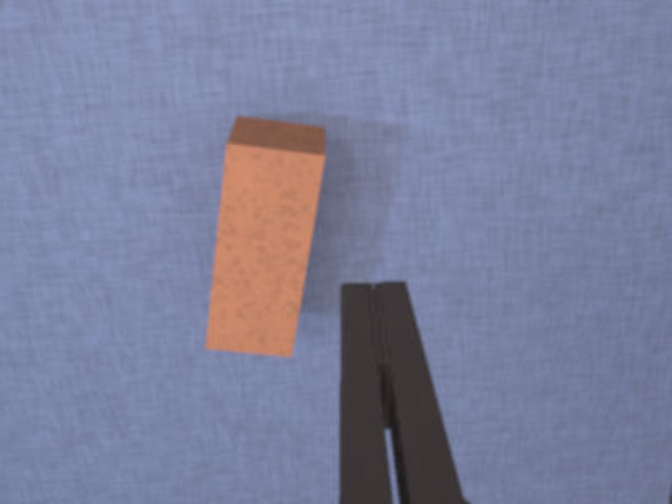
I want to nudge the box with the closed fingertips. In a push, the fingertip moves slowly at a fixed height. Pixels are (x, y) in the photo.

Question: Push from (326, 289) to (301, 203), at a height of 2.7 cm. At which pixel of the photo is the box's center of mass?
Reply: (264, 238)

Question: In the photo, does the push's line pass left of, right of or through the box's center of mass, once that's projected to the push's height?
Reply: Right of it

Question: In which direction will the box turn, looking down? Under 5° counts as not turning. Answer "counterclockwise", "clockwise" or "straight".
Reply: counterclockwise
